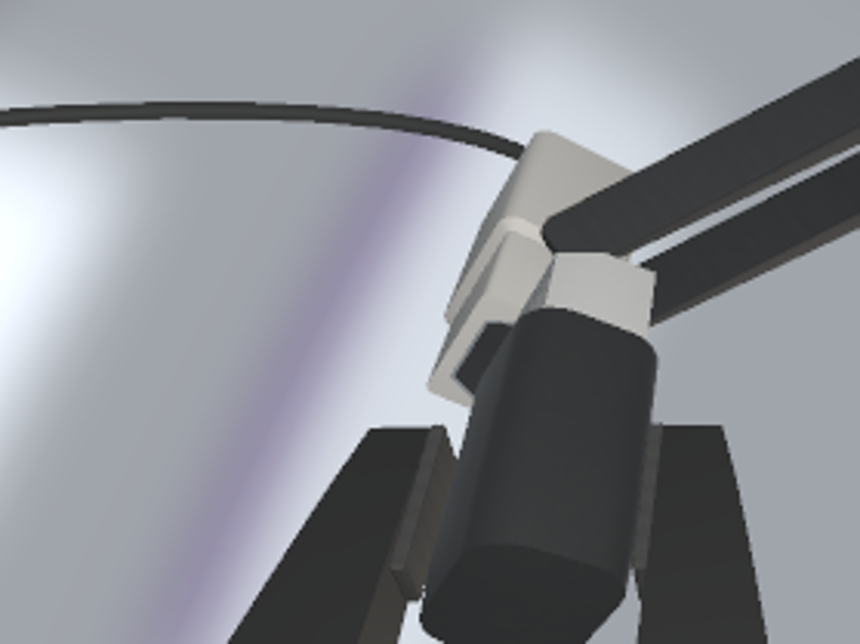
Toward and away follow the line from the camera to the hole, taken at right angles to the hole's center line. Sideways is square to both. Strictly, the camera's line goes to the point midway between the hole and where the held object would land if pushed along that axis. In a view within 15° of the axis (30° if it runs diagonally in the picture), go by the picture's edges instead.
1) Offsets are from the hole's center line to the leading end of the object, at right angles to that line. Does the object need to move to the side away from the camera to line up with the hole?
Yes
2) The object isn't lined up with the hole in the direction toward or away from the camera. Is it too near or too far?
Too near
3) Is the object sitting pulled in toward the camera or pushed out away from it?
Pulled in toward the camera, 24.3 mm.
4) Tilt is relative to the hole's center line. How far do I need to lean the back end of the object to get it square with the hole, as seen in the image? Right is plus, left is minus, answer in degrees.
-3.5°
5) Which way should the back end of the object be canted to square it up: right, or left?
It should be canted left.
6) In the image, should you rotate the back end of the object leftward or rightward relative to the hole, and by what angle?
Leftward, 3.5°
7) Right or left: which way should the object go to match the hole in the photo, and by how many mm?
Left, 6.2 mm
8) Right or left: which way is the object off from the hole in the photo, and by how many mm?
Right, 6.2 mm
